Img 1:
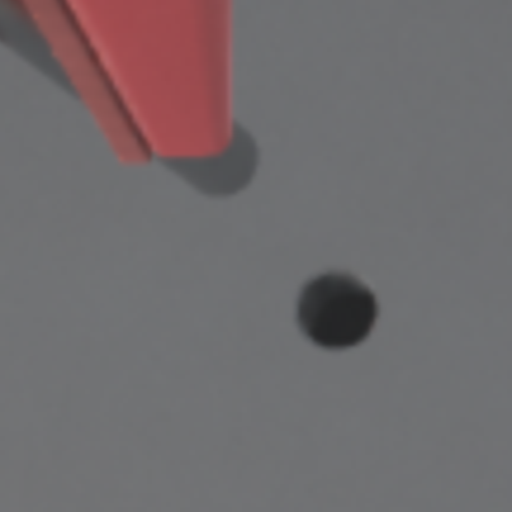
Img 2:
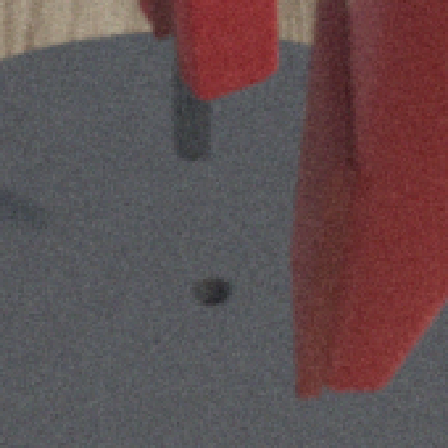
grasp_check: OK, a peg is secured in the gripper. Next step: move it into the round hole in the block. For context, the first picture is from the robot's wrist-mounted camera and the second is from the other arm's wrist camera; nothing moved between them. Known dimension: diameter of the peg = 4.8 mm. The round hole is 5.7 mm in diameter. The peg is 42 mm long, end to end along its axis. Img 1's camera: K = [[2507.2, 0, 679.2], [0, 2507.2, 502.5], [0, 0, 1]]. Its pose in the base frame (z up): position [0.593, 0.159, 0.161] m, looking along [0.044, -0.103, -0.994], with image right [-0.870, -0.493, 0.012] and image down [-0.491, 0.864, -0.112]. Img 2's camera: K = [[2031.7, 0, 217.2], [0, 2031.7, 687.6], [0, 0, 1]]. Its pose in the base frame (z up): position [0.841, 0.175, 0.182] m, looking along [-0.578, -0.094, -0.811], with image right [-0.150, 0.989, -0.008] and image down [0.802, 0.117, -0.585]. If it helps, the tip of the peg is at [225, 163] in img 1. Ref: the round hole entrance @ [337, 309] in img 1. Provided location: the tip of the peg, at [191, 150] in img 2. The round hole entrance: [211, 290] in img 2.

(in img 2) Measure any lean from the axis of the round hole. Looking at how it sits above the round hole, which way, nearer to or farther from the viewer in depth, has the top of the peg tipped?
Toward the viewer

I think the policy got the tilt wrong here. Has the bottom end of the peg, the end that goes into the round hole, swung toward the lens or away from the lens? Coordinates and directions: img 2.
away

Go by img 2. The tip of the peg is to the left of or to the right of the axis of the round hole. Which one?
Left

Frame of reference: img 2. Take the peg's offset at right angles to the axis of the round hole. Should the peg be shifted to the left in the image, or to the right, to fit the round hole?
It should be shifted to the right.

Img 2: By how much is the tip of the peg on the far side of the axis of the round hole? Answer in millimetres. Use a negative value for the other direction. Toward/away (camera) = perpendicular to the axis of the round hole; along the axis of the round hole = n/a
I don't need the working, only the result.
-4.4
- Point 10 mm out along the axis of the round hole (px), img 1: [318, 281]
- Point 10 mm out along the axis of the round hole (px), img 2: [210, 236]
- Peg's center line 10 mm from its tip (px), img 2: [192, 98]
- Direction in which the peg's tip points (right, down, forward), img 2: [-0.01, 0.41, 0.91]
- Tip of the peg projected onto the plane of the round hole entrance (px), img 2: [195, 312]
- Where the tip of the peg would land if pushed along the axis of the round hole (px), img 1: [291, 259]
